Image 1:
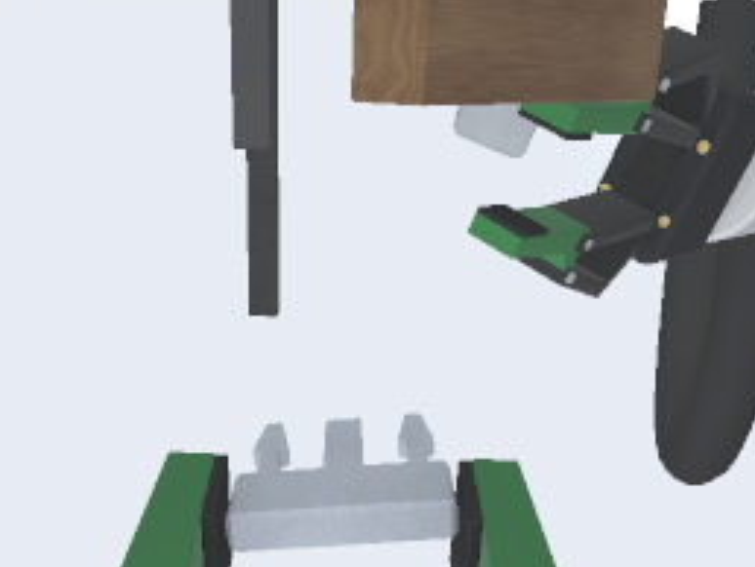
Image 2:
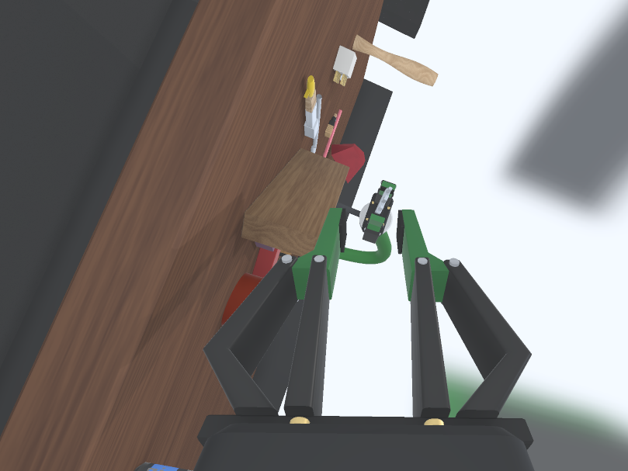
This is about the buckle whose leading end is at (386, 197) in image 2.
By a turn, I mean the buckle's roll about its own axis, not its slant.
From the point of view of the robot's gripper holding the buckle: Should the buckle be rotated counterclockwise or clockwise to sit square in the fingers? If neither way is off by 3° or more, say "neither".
clockwise

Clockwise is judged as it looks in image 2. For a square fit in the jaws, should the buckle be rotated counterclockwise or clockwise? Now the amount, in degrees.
5.8° counterclockwise

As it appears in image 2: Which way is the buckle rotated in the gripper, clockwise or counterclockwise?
clockwise

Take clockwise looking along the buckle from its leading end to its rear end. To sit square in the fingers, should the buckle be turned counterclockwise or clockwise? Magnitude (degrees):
5.8° counterclockwise
